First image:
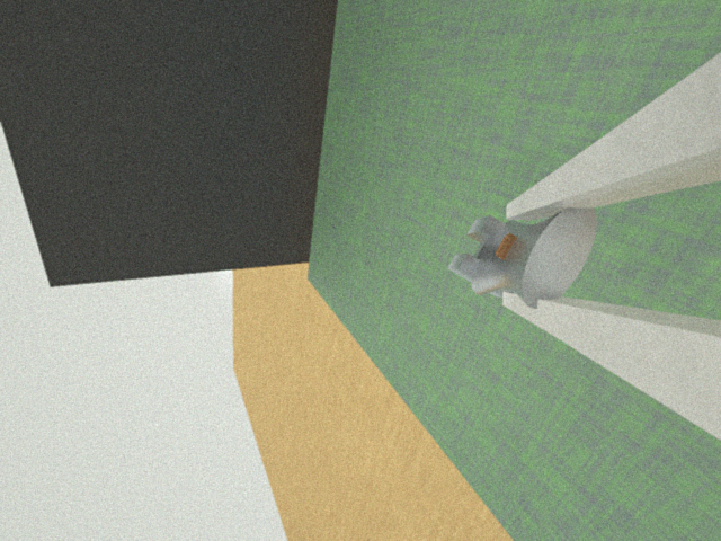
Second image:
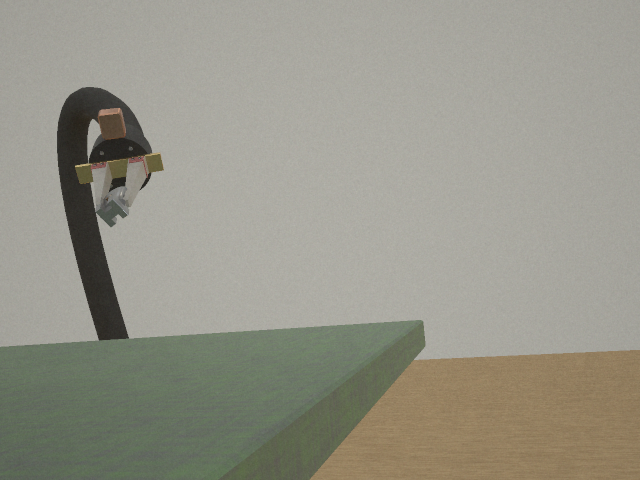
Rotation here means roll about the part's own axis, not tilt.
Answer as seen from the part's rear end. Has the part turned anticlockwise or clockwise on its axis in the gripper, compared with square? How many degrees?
28.0° clockwise
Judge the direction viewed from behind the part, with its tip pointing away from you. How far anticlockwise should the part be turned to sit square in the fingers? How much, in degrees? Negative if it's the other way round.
+28.0
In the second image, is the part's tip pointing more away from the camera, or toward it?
Toward
